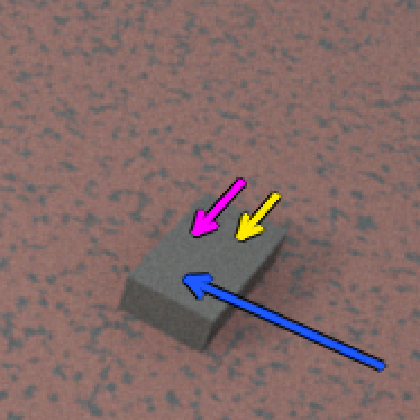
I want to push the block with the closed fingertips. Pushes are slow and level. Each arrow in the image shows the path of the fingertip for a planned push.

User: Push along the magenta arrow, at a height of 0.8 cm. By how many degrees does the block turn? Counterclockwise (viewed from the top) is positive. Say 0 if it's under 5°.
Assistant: 16
